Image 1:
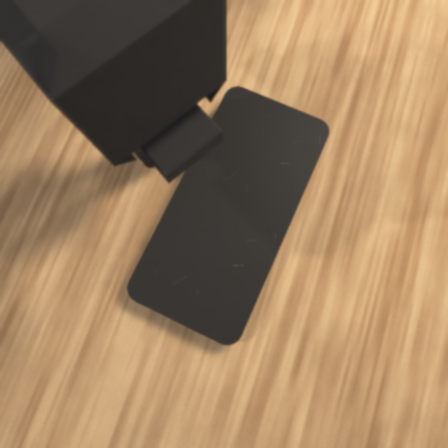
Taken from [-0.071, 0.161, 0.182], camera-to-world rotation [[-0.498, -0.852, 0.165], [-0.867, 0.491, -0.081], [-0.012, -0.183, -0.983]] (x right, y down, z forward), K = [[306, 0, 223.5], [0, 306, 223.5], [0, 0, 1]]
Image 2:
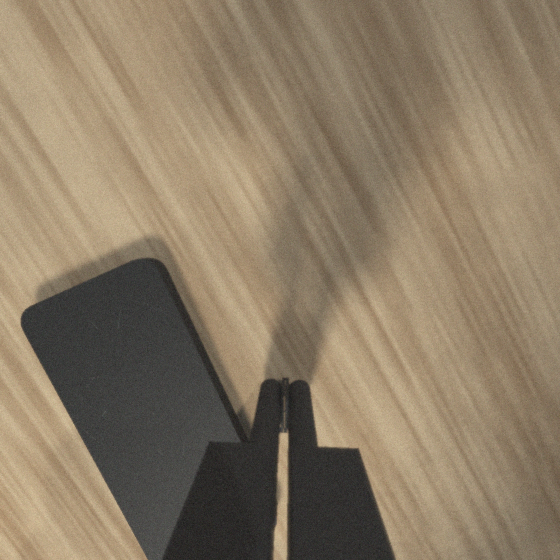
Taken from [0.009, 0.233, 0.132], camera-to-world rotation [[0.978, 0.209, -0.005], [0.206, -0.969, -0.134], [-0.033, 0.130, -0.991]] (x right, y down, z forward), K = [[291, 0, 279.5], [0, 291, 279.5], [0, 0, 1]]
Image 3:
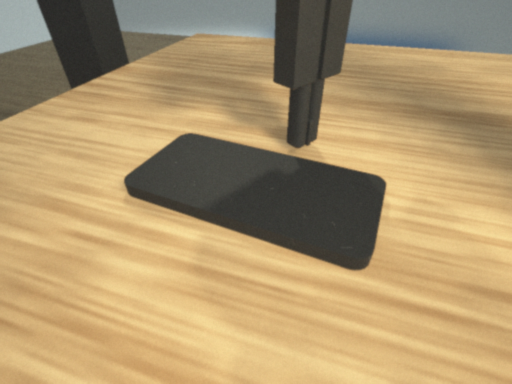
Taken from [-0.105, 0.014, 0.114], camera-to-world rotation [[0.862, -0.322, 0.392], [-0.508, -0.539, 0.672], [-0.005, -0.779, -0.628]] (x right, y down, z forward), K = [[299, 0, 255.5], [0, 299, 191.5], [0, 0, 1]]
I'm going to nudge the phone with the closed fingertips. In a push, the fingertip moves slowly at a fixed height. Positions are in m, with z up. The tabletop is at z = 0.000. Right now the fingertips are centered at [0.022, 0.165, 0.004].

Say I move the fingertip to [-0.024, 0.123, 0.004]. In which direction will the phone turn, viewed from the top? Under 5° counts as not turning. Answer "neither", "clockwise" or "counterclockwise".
clockwise

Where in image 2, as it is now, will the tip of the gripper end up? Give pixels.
[175, 450]

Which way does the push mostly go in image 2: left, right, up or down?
left
